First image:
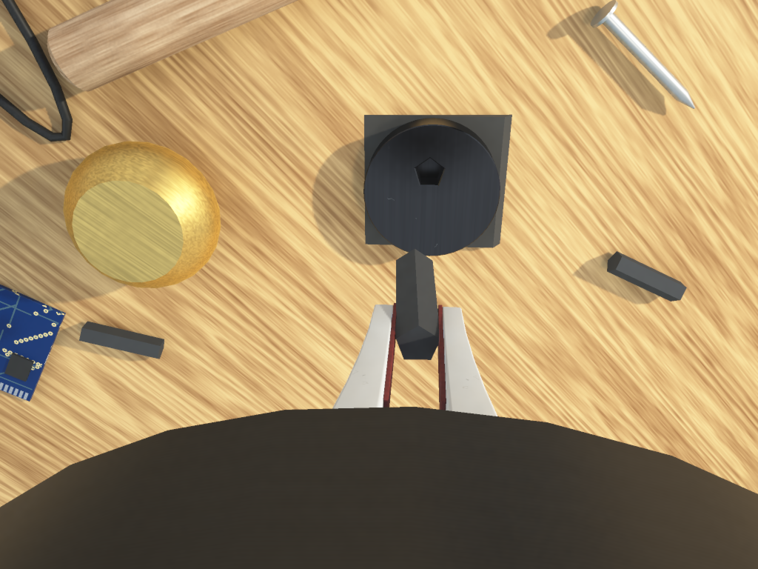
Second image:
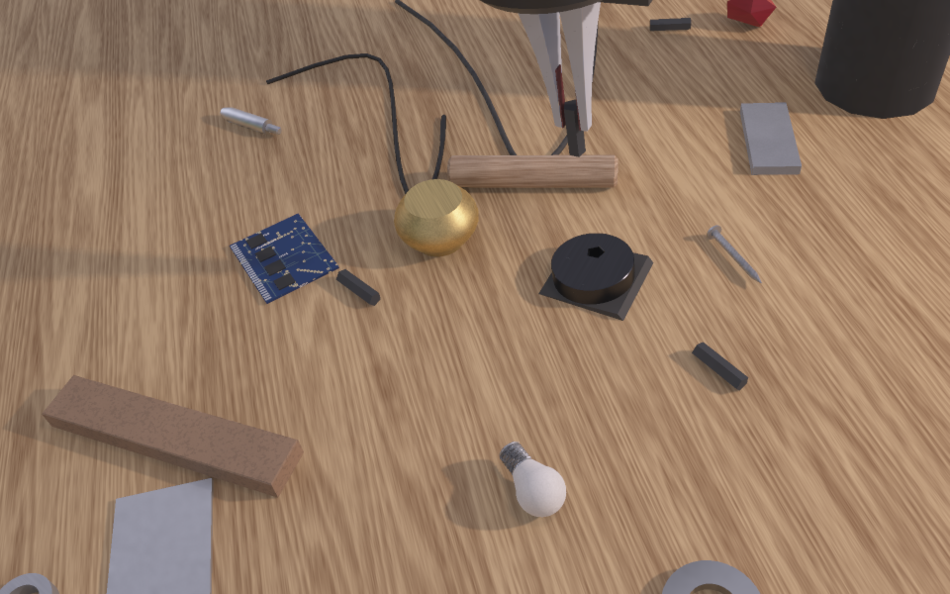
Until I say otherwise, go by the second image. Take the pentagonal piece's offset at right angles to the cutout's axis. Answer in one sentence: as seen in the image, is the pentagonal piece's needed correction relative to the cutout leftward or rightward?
Its needed correction is rightward.
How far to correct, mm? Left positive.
-4 mm
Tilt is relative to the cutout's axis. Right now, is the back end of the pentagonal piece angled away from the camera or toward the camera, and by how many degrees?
Toward the camera, 6.4 degrees
